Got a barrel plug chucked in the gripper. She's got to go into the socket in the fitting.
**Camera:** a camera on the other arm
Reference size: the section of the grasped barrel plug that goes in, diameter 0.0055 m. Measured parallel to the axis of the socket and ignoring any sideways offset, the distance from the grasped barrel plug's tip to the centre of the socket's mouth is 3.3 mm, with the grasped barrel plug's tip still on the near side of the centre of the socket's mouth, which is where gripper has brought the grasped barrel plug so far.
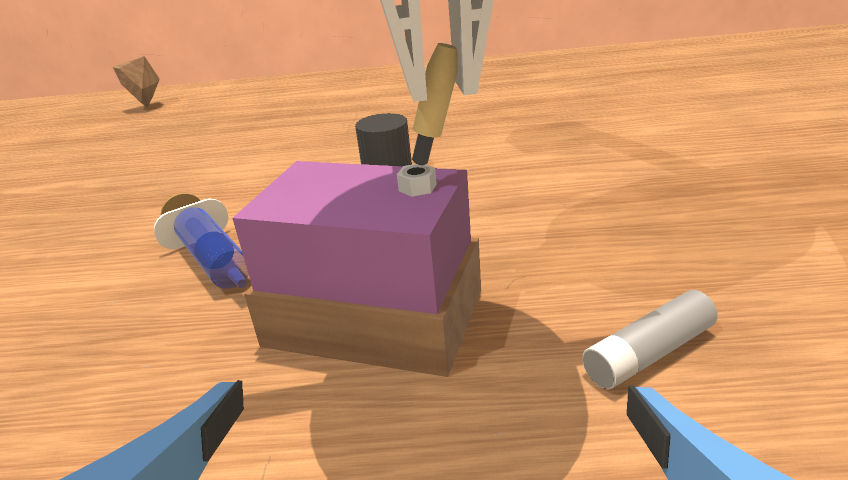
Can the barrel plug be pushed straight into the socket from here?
Not yet. Swing the barrel plug's rear end 18° left and 3° to the near side, pivoting on its leading end. Shift the barrel plug 1 mm left and 1 mm to the far side. Then slide it straight in.
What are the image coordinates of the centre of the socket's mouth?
(416, 171)
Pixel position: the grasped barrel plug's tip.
(419, 162)
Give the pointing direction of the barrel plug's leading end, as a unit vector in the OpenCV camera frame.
[-0.22, 0.86, 0.46]
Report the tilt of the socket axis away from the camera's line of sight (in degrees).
65°
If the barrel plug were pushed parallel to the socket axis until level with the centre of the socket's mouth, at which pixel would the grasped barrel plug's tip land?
(420, 172)
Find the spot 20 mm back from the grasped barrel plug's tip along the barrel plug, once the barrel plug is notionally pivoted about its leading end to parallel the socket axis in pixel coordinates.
(413, 105)
